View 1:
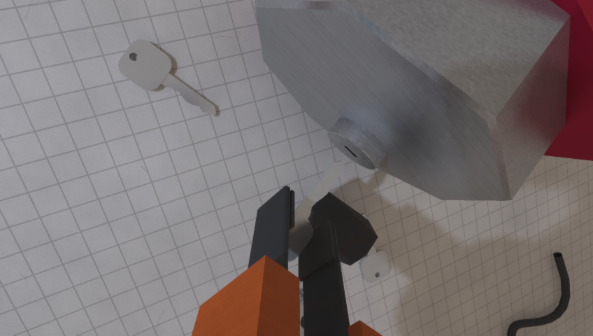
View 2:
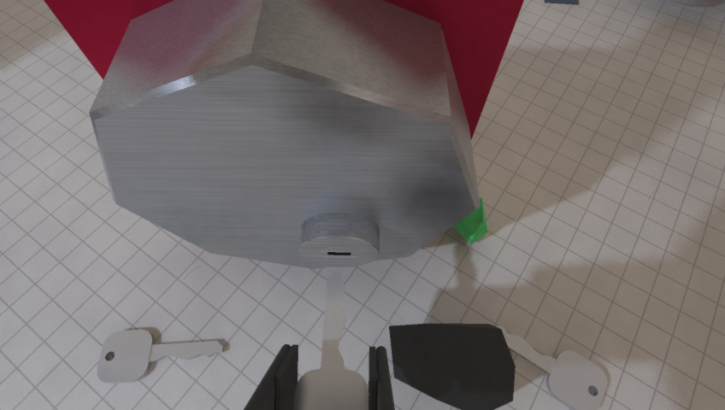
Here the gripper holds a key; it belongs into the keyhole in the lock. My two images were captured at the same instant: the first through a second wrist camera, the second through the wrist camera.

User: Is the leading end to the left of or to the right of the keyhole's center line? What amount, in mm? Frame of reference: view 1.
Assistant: 0 mm
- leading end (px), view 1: (342, 162)
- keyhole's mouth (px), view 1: (350, 151)
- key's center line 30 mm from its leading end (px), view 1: (302, 213)
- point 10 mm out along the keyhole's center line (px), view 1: (337, 168)
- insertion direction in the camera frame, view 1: [0.62, -0.78, 0.09]
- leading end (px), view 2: (338, 271)
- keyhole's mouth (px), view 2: (339, 253)
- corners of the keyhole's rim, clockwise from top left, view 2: (327, 251), (350, 252), (351, 255), (328, 254)
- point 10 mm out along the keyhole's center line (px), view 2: (337, 281)
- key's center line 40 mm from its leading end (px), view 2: (331, 401)
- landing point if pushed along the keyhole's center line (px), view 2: (339, 253)
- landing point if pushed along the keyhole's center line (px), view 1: (350, 151)

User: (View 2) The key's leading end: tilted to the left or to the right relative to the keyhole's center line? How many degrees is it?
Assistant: 0 degrees
